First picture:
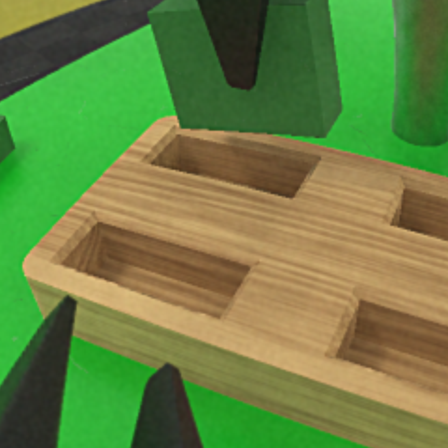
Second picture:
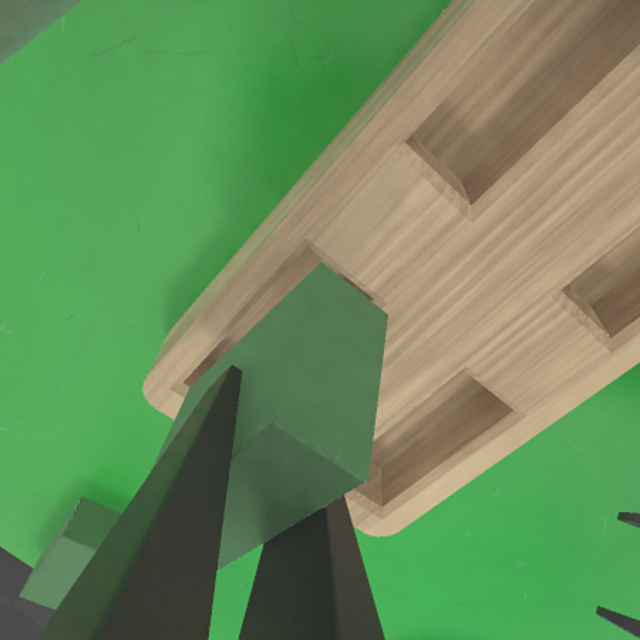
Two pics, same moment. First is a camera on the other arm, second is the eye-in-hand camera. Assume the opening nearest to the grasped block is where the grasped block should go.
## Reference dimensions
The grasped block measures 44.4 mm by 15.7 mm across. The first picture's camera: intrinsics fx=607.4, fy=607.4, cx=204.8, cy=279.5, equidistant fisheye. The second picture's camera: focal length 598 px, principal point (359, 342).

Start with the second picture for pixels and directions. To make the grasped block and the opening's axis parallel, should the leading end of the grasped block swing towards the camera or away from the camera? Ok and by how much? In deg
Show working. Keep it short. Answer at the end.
If it were straight, the grasped block would be seen about 35° from end-on
It's seen about 43° from end-on
Its tail end leans 43 - 35 = 8° away from the camera, so its leading end points towards the camera
Answer: 8° away
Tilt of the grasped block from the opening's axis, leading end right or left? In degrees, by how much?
4° right
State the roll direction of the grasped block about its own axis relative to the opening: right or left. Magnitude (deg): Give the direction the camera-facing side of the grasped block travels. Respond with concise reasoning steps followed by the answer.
Across its leading end, its midline runs from (248, 330) to (312, 374)
Matched to the opening, that would run from (248, 330) to (312, 374)
So it's rolled about 0°
Answer: 0°
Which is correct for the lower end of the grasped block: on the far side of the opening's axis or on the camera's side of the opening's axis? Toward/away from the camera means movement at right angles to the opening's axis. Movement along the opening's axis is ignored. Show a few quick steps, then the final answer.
The second picture: leading end at (281, 352), opening at (272, 347)
The first picture: leading end at (260, 119), opening at (230, 158)
Let g be the gap along the axis, d the offset away from the second picture's camera, and s the offset to the right in the second picture
s ≈ 2.0 mm
In the second picture it looks 0.6 mm out along the axis: 0.57 g + 0.82 d - 0.01 s = 0.6
In the first picture it looks 10.6 mm out along the axis: 0.81 g - 0.58 s = 10.6
Solving: g = 14.5 mm, d = -9.3 mm
Answer: Camera's side
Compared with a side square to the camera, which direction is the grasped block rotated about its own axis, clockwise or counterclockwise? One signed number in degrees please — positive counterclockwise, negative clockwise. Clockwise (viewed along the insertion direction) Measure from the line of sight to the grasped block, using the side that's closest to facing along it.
-24
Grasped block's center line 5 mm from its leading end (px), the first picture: (257, 104)
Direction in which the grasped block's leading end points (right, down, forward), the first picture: [0.22, 0.72, 0.66]
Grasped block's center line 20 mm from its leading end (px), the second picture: (257, 429)
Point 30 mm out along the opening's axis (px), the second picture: (252, 440)
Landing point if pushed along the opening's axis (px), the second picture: (289, 314)
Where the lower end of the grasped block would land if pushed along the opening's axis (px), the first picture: (261, 160)
